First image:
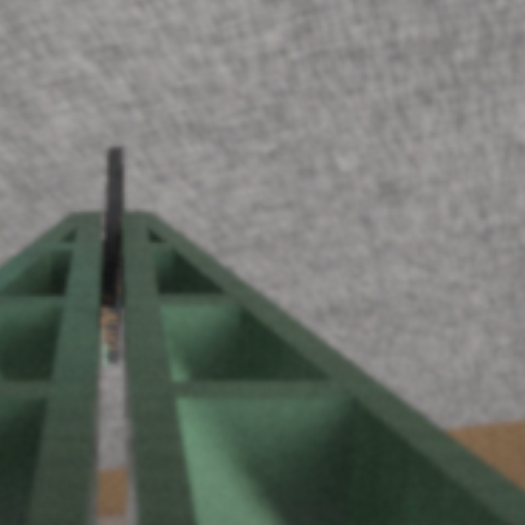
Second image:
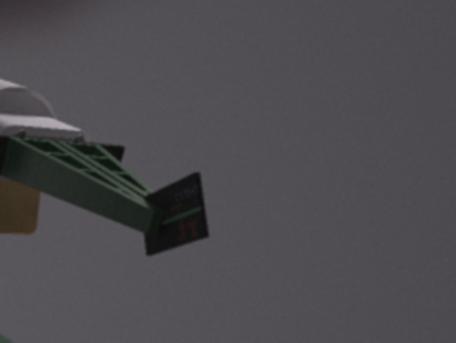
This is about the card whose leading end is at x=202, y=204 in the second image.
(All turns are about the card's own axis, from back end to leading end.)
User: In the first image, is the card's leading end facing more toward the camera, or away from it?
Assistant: away
